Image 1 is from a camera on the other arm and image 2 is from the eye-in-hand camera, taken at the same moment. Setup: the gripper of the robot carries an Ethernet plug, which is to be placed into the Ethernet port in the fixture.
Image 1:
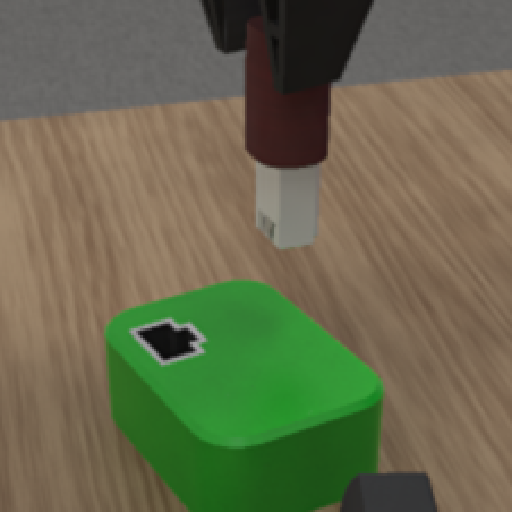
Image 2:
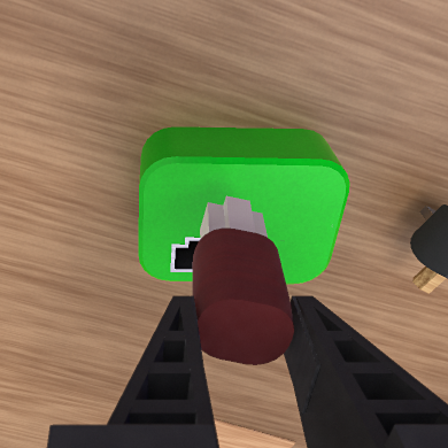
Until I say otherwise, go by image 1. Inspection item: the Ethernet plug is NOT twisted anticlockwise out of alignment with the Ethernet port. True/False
True
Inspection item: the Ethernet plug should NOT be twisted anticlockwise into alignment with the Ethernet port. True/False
False
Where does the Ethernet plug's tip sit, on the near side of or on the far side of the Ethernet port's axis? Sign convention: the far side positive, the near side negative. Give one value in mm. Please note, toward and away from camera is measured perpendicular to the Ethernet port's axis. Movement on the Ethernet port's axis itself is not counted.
6.7
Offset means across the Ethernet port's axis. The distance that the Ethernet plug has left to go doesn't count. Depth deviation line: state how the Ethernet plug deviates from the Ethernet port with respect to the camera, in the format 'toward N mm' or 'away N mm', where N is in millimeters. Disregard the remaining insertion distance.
away 6.7 mm
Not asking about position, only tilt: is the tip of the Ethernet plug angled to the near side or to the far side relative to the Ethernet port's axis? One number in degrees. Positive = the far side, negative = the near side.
-4
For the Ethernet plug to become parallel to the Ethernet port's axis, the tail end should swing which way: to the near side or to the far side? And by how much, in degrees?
4 degrees to the near side
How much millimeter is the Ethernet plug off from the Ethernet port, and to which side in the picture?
21.5 mm to the right
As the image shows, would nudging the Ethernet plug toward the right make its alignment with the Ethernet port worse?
Yes
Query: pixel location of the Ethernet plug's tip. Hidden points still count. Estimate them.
(284, 235)
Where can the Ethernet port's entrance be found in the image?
(166, 341)
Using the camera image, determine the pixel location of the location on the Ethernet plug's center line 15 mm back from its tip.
(286, 154)
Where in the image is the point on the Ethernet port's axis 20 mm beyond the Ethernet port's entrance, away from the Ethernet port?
(161, 242)
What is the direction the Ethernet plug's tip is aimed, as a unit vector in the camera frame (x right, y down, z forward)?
[0.02, 0.84, 0.54]
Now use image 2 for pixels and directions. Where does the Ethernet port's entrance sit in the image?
(197, 258)
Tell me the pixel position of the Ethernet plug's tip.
(230, 220)
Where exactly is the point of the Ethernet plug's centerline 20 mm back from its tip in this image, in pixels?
(236, 273)
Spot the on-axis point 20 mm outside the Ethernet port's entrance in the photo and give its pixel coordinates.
(202, 308)
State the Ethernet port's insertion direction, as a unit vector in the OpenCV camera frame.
[0.04, -0.60, 0.80]
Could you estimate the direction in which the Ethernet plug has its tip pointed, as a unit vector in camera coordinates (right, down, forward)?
[0.10, -0.56, 0.82]
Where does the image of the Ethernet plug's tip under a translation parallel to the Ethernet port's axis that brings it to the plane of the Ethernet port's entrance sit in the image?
(222, 182)
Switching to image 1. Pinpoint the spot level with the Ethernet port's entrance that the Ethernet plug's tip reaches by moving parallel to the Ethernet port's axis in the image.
(282, 320)
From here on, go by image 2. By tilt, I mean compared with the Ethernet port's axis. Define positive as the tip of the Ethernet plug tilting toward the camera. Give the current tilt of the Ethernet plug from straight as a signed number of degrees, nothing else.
-3
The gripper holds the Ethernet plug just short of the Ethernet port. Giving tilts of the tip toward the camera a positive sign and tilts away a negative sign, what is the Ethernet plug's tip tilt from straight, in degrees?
-3°
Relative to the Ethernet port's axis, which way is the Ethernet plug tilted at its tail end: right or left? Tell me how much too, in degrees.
3 degrees left
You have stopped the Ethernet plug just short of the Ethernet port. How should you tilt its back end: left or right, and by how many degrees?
Right, 3°
